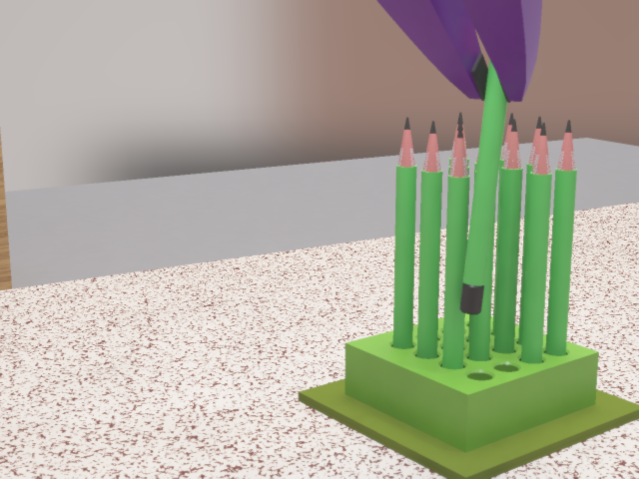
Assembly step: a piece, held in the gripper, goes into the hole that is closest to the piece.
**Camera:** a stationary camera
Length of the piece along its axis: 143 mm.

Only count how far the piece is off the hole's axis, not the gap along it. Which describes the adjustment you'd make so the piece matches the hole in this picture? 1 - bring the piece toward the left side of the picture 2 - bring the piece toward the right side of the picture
2
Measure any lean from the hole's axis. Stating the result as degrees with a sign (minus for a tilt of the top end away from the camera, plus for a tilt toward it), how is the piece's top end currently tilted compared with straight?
-3°
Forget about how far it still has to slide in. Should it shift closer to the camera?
Yes
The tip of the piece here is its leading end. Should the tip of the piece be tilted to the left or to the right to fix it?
The tip should be tilted to the right.
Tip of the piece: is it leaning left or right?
Left.
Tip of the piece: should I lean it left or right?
Right.
